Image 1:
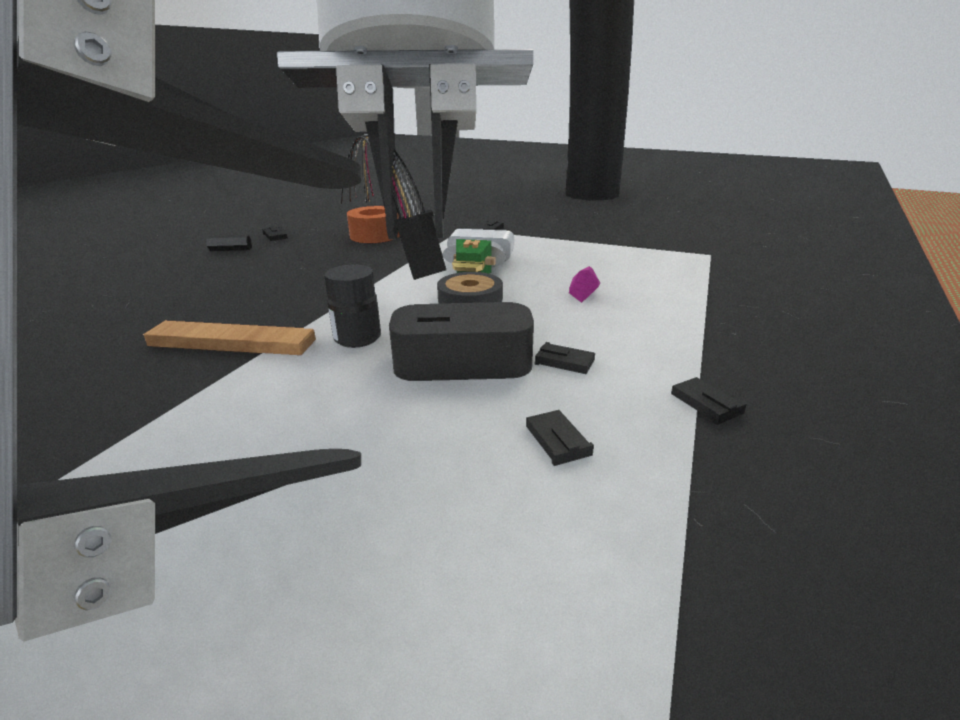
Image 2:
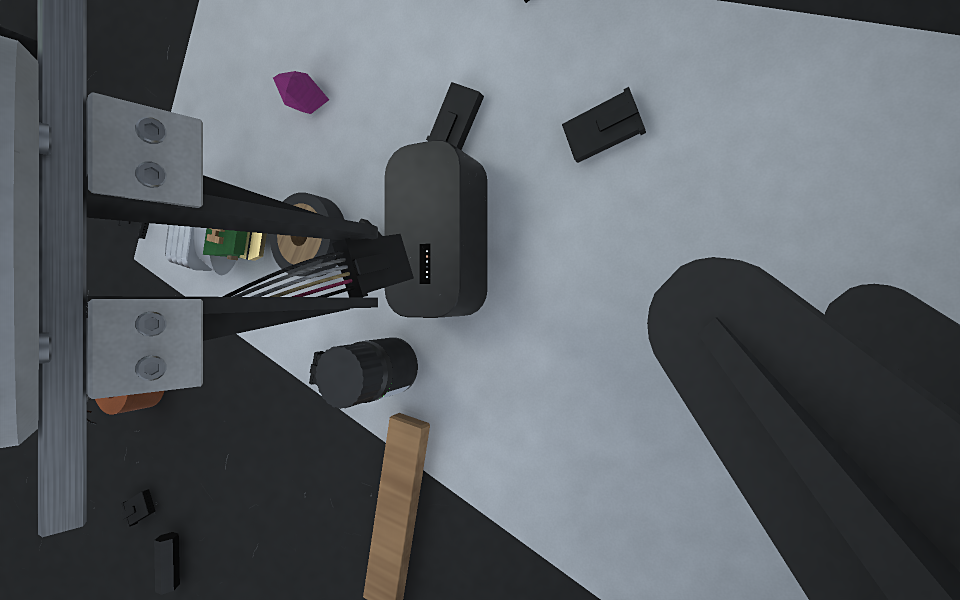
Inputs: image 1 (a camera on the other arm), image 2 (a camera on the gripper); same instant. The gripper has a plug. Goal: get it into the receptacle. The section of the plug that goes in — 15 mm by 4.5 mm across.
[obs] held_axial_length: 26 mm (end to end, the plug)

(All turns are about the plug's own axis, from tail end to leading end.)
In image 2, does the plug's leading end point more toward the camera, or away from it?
away

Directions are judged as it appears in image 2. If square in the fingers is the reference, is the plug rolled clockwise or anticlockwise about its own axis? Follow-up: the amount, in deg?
anticlockwise, 12 degrees

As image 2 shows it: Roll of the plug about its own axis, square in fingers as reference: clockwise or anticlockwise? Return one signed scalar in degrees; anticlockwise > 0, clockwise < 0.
12
